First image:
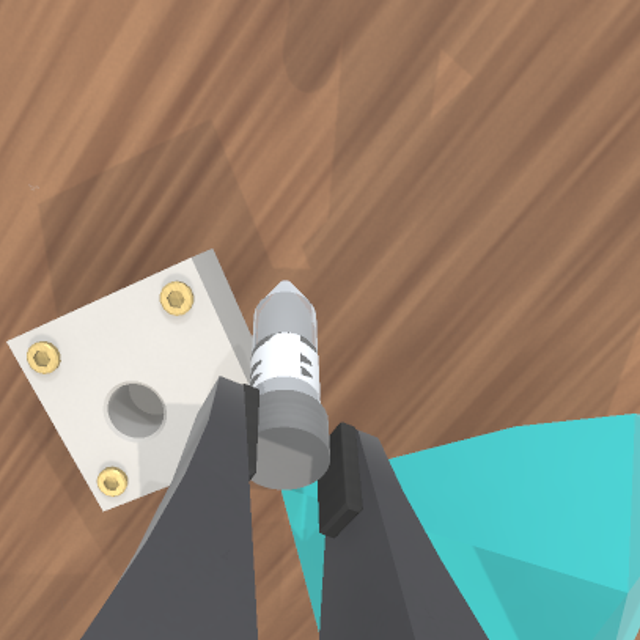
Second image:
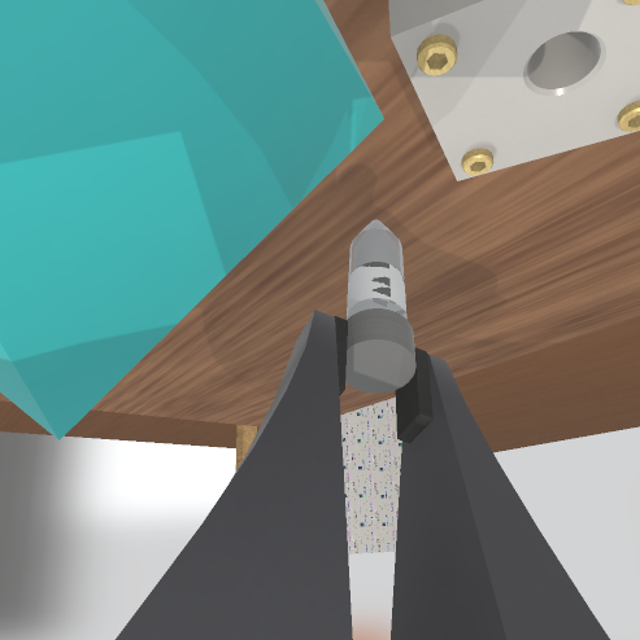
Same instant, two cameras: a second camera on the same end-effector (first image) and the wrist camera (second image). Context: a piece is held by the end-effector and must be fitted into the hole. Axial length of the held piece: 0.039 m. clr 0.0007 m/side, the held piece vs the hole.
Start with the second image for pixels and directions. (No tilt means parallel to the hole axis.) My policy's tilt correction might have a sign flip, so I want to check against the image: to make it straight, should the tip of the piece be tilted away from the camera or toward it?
The tip should be tilted toward the camera.
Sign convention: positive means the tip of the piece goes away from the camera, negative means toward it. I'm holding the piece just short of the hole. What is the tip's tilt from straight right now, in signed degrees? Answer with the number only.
26.6
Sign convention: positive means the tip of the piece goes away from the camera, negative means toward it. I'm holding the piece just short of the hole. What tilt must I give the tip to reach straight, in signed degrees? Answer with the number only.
-26.6
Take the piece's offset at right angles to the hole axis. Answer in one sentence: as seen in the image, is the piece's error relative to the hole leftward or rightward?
Its error is leftward.
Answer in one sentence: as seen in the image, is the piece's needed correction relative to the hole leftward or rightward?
Its needed correction is rightward.
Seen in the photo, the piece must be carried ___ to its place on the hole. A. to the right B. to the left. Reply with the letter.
A
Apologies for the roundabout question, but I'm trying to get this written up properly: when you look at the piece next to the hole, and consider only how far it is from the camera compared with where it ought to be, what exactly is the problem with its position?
It's too far from the camera
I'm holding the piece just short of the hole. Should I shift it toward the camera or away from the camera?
I should shift it toward the camera.
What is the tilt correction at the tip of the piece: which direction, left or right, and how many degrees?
Right, 3.4°
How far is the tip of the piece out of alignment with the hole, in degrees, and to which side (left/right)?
3.4 degrees, left
